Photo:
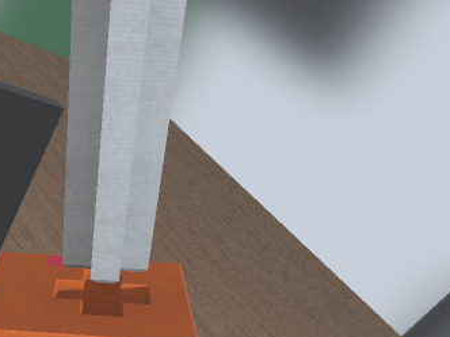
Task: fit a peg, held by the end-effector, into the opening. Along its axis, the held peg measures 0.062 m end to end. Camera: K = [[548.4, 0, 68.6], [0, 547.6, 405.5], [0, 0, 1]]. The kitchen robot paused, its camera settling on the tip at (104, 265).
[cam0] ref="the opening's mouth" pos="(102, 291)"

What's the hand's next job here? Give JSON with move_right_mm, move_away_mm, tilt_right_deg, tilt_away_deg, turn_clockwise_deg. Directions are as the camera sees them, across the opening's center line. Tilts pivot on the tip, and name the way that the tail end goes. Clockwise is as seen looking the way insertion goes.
{"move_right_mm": 0.0, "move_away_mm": 0.0, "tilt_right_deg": 0, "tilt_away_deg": 0, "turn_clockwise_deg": 0}
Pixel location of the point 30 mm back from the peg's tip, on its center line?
(121, 80)
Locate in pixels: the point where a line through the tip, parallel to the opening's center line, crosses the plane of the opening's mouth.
(102, 291)
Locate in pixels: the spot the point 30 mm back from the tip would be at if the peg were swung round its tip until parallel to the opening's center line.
(121, 80)
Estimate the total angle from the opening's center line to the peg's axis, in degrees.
0°
